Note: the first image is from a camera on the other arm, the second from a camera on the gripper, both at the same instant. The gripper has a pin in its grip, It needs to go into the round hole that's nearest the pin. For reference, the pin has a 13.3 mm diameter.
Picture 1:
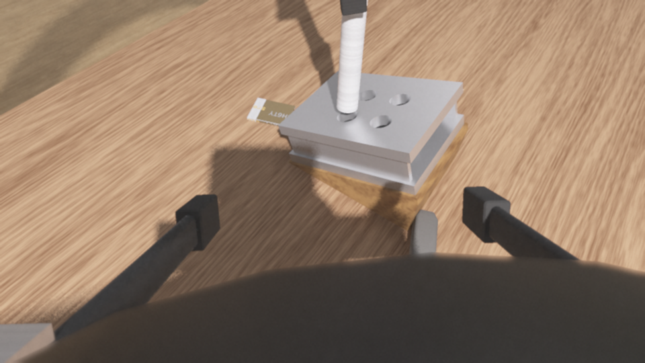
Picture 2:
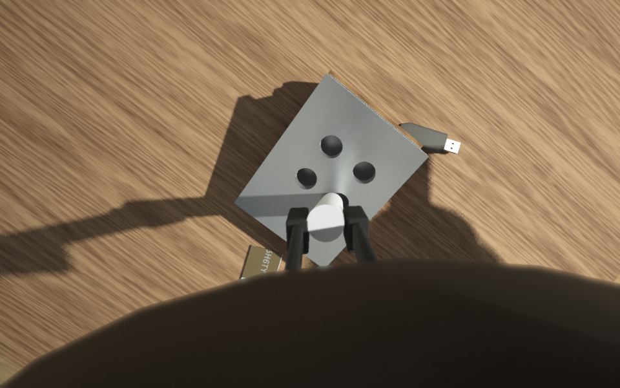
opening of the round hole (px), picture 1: (347, 115)
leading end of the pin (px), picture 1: (347, 107)
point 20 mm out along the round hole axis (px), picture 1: (340, 88)
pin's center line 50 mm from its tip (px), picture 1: (352, 29)
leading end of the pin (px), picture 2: (331, 203)
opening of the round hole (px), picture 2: (337, 203)
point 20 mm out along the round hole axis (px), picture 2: (335, 215)
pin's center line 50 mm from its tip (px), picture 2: (328, 213)
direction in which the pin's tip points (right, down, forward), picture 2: [0.09, -0.07, 0.99]
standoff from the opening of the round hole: 4 mm
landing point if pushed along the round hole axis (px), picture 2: (332, 201)
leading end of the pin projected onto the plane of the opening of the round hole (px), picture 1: (348, 112)
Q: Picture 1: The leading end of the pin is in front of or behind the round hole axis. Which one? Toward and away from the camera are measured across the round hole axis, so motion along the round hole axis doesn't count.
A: behind
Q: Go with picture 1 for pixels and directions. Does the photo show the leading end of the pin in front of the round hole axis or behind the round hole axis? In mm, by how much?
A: behind, 3 mm
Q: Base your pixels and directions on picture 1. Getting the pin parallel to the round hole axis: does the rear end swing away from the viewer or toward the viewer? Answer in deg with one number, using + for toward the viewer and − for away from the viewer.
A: -3
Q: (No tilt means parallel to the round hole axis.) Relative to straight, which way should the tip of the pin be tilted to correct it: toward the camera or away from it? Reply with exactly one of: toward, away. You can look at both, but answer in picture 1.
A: toward
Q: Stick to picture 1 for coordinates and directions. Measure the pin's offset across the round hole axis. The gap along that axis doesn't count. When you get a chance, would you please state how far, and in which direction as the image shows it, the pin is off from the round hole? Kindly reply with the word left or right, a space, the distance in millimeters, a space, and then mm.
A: right 1 mm
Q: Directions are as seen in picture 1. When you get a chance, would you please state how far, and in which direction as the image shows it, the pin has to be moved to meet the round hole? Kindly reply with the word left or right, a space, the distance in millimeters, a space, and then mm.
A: left 1 mm
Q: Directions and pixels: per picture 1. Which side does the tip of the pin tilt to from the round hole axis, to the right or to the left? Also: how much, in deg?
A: left, 15°
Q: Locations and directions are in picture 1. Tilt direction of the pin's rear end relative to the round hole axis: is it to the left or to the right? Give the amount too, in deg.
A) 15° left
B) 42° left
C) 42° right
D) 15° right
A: D
